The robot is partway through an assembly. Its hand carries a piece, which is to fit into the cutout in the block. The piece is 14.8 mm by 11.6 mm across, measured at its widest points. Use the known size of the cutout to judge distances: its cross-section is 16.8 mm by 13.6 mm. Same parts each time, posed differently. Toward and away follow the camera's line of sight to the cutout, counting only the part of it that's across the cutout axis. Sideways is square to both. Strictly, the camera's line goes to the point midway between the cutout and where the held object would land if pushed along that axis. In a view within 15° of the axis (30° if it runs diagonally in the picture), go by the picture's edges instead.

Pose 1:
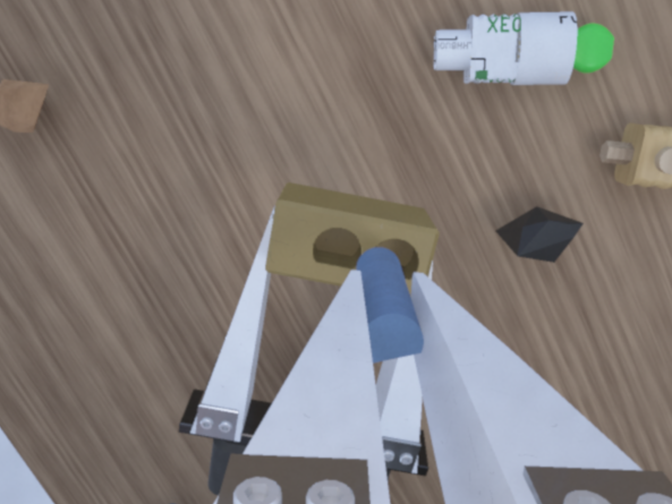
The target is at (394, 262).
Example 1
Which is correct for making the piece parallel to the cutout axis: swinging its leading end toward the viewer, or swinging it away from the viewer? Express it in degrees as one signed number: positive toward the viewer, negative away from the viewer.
1
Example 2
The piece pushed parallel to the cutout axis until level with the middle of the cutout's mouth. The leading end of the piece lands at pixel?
(377, 263)
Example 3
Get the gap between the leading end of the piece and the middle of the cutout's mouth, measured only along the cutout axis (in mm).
5

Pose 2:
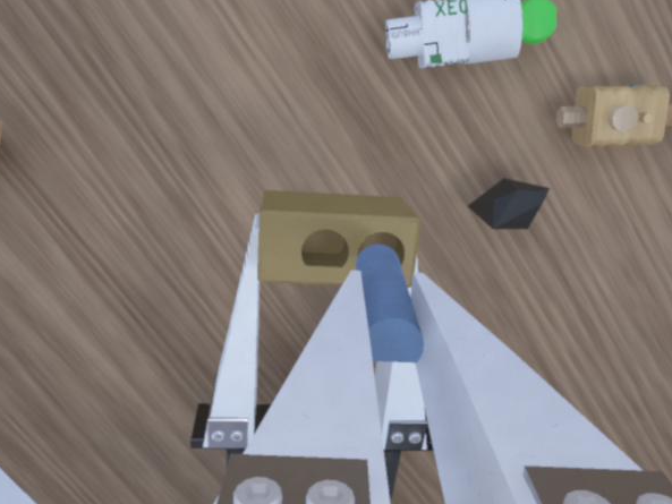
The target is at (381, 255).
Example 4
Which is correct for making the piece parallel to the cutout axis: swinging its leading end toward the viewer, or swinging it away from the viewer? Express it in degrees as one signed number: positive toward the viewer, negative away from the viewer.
3
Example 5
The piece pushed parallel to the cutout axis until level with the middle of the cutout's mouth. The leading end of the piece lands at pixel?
(372, 254)
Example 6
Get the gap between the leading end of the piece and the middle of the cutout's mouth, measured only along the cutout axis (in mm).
11

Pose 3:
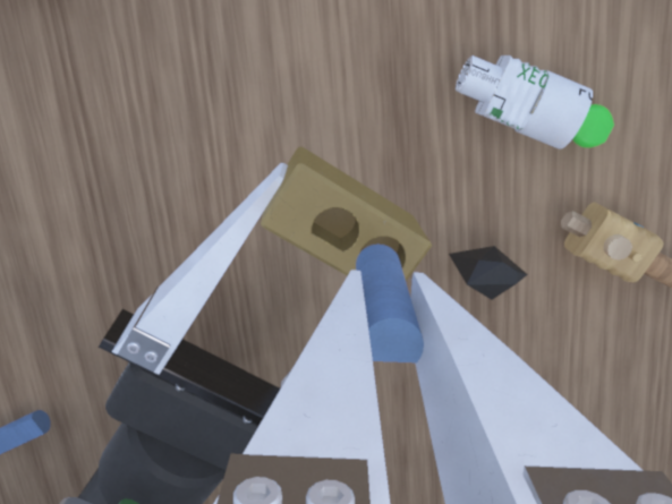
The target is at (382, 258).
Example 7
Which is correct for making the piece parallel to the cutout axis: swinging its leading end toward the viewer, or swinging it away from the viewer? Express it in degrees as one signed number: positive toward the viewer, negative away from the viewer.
4
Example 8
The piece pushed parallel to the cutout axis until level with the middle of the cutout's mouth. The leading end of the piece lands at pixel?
(373, 251)
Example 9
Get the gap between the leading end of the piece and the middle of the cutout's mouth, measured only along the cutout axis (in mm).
12

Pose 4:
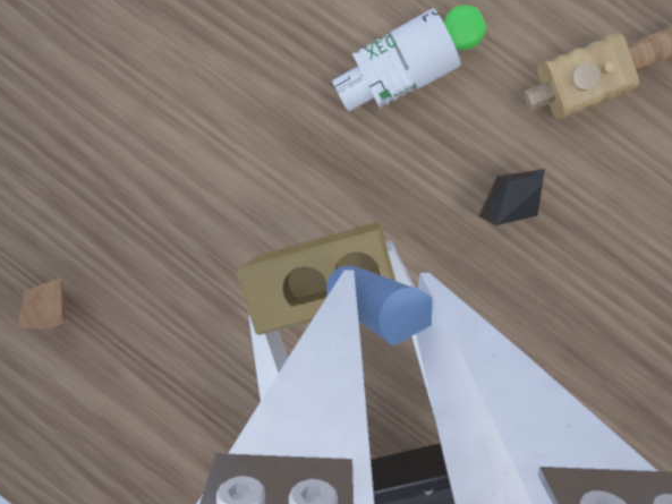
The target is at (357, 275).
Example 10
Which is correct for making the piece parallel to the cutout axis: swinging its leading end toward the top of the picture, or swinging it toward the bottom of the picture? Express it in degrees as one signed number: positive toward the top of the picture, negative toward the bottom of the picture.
4
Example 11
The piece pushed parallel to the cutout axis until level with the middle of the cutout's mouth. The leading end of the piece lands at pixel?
(349, 277)
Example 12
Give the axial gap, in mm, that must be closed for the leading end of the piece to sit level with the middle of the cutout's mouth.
Unclear when looking along the axis: roughly 8 to 29 mm. A look from the side would settle it.

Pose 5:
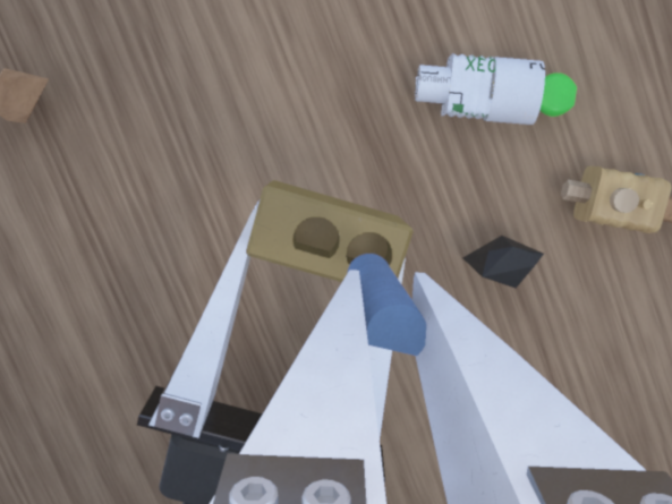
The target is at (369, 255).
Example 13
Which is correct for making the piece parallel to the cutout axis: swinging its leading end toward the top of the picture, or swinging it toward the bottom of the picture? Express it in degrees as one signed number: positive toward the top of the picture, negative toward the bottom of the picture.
-1
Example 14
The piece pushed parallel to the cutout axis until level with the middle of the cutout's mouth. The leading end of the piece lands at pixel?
(365, 264)
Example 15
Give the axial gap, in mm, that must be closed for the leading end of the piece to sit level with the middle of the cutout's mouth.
Unclear when looking along the axis: roughly 6 to 27 mm. A look from the side would settle it.

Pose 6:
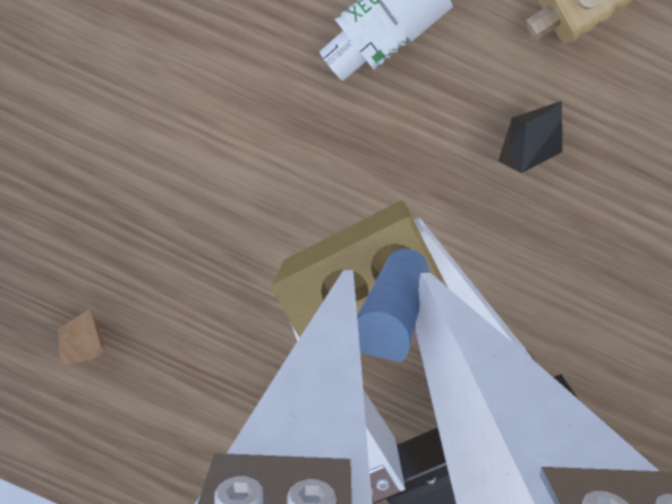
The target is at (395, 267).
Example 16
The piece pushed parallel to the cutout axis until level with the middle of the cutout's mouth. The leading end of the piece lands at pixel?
(404, 261)
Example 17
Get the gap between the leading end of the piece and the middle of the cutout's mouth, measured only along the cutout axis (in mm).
9

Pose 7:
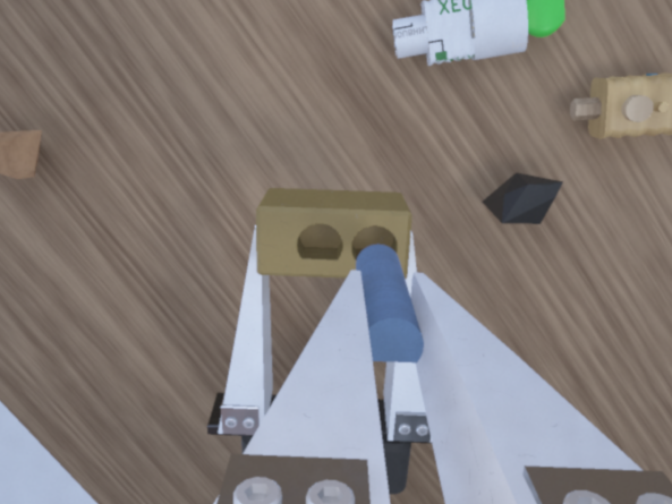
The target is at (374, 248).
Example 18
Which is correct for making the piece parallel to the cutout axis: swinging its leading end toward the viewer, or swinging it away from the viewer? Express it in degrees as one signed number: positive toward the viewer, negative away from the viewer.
0
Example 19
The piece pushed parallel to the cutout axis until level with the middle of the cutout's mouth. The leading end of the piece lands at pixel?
(374, 248)
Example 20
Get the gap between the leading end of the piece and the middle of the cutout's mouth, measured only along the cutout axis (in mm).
18

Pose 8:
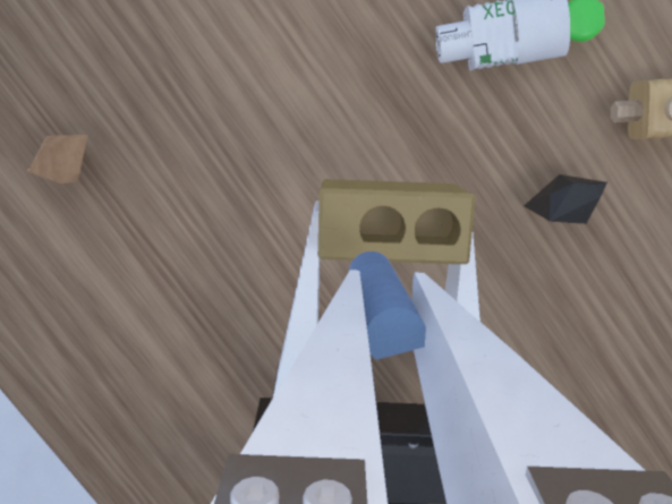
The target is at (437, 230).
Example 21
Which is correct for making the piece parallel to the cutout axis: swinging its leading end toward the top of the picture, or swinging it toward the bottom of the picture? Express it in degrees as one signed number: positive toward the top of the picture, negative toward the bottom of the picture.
0
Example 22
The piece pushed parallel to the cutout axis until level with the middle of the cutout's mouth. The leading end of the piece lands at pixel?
(367, 258)
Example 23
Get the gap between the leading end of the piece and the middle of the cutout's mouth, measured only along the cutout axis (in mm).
19
